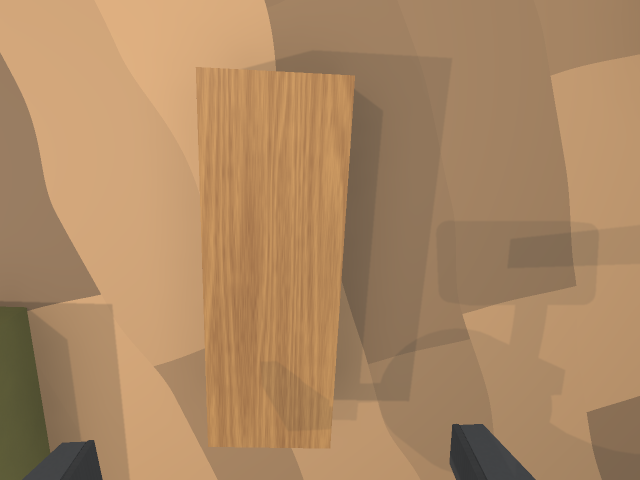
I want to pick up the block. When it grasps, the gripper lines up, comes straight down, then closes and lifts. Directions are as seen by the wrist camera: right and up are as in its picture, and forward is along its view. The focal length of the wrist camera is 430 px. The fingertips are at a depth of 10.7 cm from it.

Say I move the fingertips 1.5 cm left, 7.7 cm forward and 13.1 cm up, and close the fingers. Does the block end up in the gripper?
No
